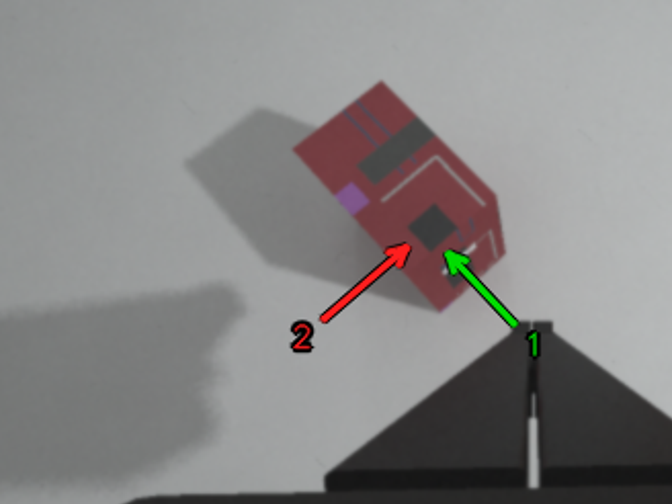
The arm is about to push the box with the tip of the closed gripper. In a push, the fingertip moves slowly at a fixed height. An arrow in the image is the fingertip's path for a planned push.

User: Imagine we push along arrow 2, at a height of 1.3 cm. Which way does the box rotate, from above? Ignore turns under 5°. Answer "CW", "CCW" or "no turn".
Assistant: no turn
